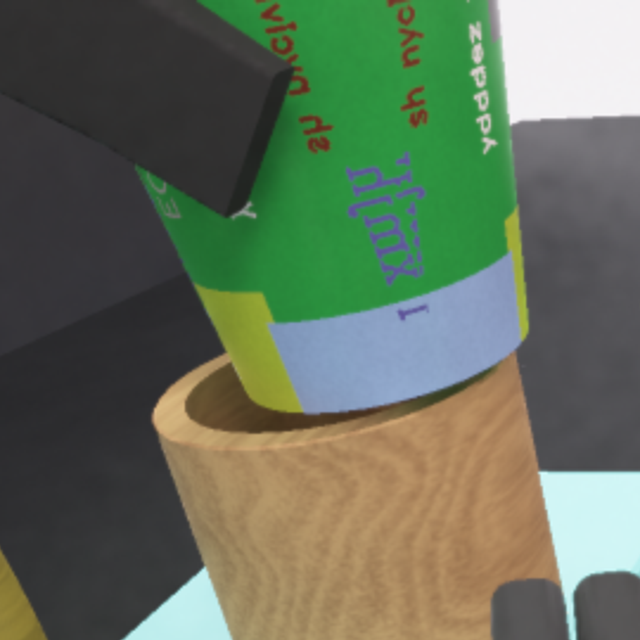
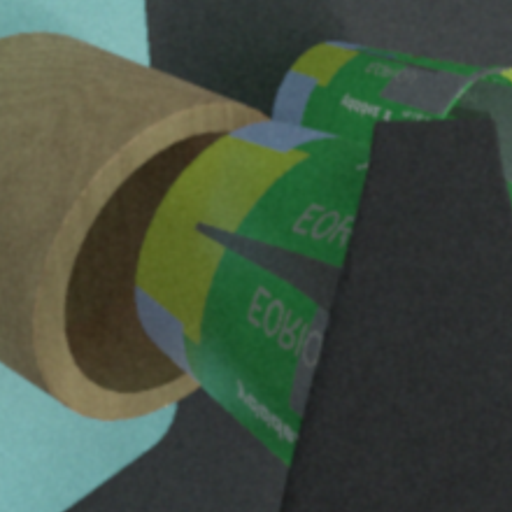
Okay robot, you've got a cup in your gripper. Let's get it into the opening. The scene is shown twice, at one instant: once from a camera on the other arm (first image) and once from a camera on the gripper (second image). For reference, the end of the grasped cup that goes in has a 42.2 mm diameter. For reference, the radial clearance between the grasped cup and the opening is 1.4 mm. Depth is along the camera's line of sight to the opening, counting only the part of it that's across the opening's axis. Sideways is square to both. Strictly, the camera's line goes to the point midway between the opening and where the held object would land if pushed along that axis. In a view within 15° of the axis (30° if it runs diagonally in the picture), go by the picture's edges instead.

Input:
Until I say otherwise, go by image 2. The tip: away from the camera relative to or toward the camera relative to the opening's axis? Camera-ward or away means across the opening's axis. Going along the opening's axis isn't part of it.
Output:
Away
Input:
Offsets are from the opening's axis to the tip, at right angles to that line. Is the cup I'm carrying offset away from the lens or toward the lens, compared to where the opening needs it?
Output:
It's offset away from the lens.
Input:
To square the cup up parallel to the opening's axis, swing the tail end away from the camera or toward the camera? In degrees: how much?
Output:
0°
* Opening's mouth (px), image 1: [334, 370]
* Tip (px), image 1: [388, 352]
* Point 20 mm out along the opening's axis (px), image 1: [297, 238]
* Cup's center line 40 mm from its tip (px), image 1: [307, 64]
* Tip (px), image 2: [239, 238]
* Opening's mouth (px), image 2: [184, 260]
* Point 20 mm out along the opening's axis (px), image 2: [269, 305]
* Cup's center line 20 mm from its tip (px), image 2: [323, 282]
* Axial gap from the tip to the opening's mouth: 0.26 cm
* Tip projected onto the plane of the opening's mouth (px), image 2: [229, 233]
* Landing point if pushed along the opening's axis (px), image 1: [392, 369]
